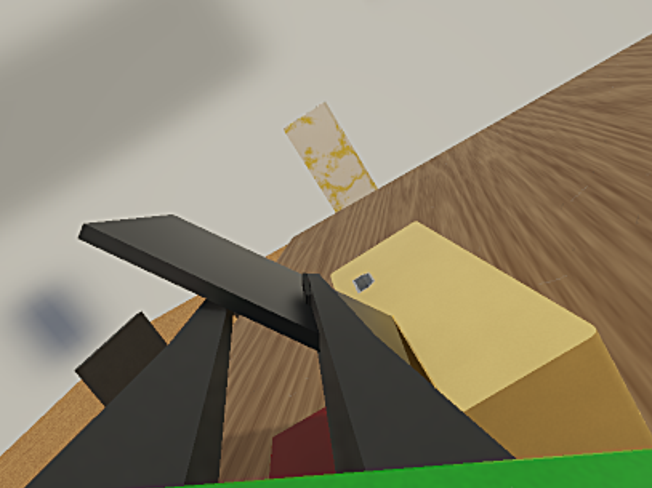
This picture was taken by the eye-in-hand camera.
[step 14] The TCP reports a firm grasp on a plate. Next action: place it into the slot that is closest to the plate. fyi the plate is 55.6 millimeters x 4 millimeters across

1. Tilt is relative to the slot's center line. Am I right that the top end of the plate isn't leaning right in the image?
Yes
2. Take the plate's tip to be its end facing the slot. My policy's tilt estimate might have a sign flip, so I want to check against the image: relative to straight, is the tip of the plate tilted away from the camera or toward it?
The tip is tilted toward the camera.
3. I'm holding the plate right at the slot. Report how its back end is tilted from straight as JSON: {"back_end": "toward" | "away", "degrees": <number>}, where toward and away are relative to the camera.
{"back_end": "away", "degrees": 12}
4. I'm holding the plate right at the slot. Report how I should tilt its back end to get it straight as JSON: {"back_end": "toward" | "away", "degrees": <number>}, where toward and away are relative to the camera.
{"back_end": "toward", "degrees": 12}
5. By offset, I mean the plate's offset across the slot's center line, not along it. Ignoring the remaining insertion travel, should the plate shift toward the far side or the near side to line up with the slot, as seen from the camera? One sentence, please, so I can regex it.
It should shift toward the far side.
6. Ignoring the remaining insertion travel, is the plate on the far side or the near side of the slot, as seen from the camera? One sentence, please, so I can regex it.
It is on the near side.
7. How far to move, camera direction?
9 mm away from the camera.
